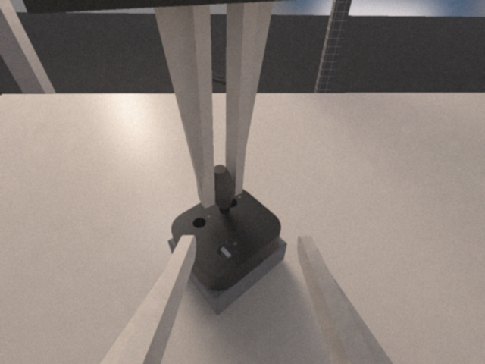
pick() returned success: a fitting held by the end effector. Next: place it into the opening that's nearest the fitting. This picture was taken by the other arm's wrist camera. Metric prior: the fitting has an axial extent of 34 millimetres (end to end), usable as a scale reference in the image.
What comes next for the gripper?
Tilt the fitting's back end 3° to the right, pivoting on its bottom. Move the fitting 4.2 mm to the right and 6.9 mm away from the viewer. Then guide it straight in.
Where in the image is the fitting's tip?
[224, 210]
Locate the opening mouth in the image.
[231, 202]
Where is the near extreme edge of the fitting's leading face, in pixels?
[225, 214]
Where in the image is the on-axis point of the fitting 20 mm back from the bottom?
[221, 187]
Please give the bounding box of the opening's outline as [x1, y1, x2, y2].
[225, 198, 237, 207]
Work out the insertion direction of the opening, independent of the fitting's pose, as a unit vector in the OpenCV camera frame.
[-0.02, 0.72, 0.69]
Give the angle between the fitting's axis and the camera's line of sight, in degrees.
38°
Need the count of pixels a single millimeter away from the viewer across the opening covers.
1.2
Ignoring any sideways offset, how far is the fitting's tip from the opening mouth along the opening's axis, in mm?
1.5 mm
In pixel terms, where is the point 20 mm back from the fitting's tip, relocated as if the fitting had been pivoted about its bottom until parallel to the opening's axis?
[223, 186]
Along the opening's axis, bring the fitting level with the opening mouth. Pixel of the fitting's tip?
[224, 211]
